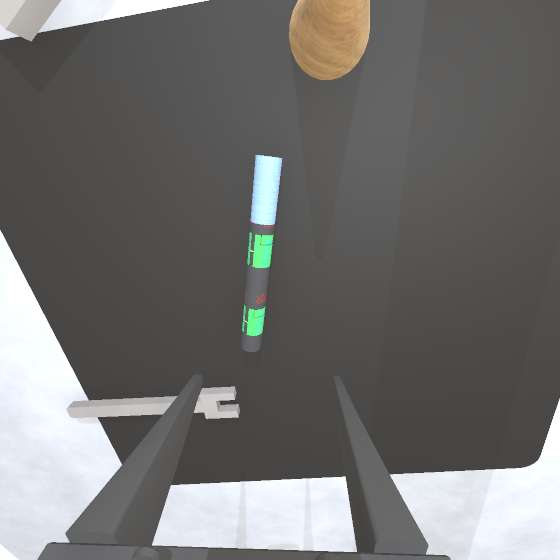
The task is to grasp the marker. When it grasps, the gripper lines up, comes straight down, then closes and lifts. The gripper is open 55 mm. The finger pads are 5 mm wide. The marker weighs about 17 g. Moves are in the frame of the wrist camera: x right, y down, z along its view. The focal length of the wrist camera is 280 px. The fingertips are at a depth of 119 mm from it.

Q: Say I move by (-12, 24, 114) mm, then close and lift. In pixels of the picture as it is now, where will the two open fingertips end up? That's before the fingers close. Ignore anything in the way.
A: (225, 358) and (291, 359)

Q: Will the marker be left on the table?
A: Yes.

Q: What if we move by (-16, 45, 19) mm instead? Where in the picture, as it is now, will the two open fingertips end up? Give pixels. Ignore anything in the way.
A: (180, 454) and (291, 457)

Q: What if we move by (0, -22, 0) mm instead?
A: (202, 325) and (331, 325)

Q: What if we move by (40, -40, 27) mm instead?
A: (293, 283) and (400, 283)

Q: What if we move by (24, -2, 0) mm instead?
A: (259, 374) and (389, 375)

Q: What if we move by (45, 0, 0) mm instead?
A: (307, 377) and (438, 378)

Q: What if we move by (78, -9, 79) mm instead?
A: (343, 326) and (422, 326)

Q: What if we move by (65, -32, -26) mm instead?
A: (375, 308) and (544, 308)

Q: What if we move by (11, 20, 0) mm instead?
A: (228, 425) and (358, 427)
